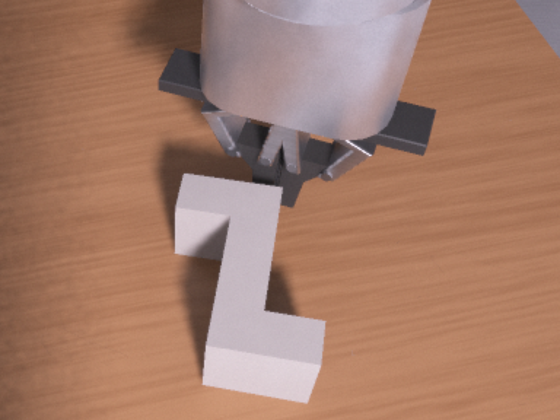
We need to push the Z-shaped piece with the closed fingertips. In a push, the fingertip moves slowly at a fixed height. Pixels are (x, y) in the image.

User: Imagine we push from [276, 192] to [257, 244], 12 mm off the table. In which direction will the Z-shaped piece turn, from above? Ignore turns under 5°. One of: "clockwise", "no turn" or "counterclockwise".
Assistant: no turn
